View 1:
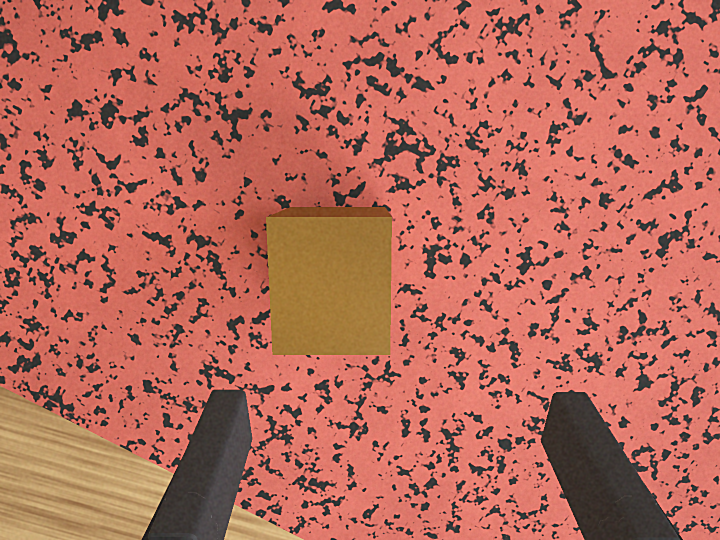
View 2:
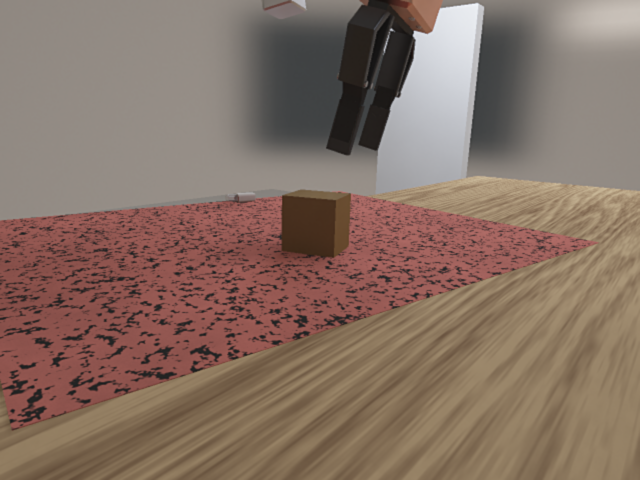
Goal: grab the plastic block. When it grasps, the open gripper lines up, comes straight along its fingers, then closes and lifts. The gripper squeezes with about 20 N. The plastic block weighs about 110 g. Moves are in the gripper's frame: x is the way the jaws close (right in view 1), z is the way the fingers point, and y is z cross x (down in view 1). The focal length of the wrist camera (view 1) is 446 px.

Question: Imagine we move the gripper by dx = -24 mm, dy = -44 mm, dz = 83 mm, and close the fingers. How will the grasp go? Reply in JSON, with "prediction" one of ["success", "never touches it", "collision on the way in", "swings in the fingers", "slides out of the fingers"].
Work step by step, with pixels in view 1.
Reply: Open fingertips: [225, 185] and [432, 186]
Their height above the table: 25 mm
Way in: clear.
The fingers overlap it by 31 mm from their tips.
Width at the pads: 44 mm
Once gripped, the pads press on it head-on.
Weight: about 110 g
Center of mass: [334, 273]
The pads can hold that.
Answer: {"prediction": "success"}
